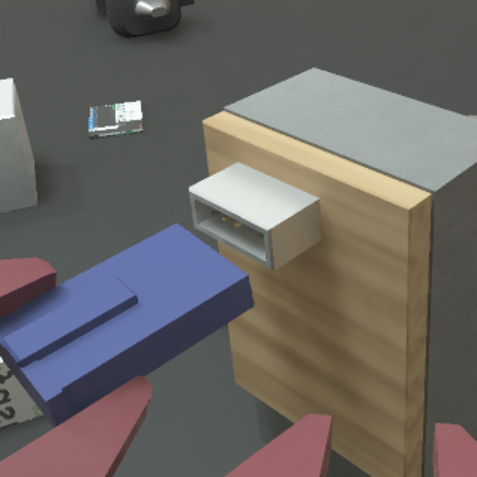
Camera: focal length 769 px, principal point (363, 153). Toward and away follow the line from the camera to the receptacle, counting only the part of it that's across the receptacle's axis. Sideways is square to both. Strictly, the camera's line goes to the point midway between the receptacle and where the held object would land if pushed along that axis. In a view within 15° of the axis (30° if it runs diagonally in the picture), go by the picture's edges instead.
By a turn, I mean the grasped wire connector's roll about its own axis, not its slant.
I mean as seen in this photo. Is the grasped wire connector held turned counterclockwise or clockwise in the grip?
Counterclockwise
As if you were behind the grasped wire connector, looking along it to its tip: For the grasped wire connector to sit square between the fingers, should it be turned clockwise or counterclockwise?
Clockwise
